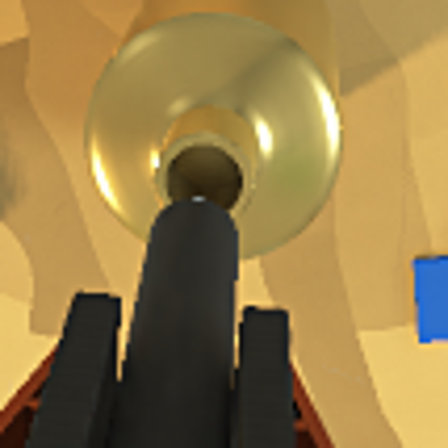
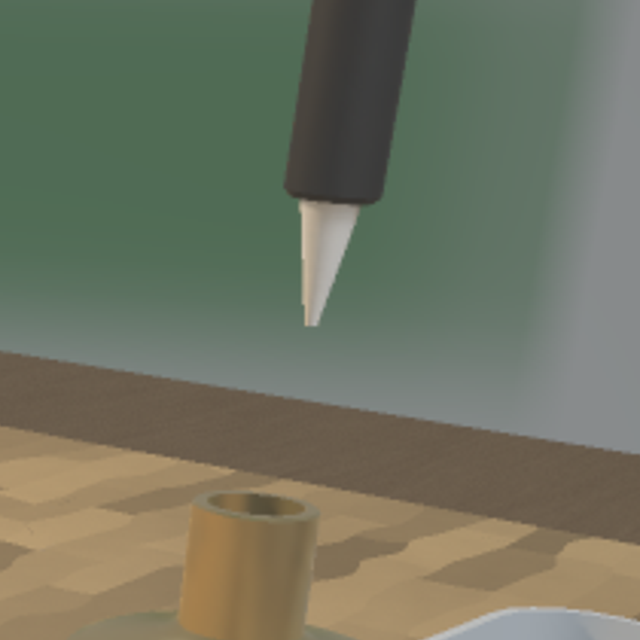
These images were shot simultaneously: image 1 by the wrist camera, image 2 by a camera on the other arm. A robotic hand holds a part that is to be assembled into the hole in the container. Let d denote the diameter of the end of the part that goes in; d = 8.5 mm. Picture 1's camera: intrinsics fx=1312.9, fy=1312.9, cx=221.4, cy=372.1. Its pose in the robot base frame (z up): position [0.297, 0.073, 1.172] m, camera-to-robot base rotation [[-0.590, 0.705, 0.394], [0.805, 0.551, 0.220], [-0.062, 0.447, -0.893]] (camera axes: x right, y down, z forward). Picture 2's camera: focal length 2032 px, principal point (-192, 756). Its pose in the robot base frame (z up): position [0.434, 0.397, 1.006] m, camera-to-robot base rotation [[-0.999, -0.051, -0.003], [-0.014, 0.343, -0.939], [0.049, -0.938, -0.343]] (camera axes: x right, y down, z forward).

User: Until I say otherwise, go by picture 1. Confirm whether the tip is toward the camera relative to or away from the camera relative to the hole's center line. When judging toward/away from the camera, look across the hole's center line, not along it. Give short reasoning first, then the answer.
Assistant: Picture 1: tip at (199, 200), hole at (203, 182)
Picture 2: tip at (310, 325), hole at (256, 504)
Let g be the gap along the axis, d the offset away from picture 1's camera, and s the offset to the right in picture 1
s ≈ -0.1 mm
In picture 1 it looks 3.1 mm out along the axis: 0.32 g + 0.95 d = 3.1
In picture 2 it looks 25.9 mm out along the axis: 0.98 g - 0.12 d - 0.17 s = 25.9
Solving: g = 25.7 mm, d = -5.4 mm
Answer: toward

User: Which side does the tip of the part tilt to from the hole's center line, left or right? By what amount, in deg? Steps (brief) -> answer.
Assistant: Tip at (199, 200)
50 mm back along its center line: (183, 326)
If it were straight, that would be at (169, 327)
The difference has a component of 13.4 px right
At about 7.69 px/mm, that's 13.4 / 7.69 = 1.7 mm
Its back end leans asin(1.7 / 50) = 2° that way, so its tip points left
Answer: left, 2 degrees
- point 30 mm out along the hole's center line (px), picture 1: (190, 240)
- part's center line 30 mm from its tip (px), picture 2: (346, 106)
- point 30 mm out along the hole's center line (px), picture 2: (282, 295)
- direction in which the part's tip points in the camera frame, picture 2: [-0.07, 0.93, 0.37]
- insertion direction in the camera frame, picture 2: [-0.05, 0.94, 0.34]
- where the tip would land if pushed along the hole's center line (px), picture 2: (287, 502)
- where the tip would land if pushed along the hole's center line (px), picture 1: (210, 154)
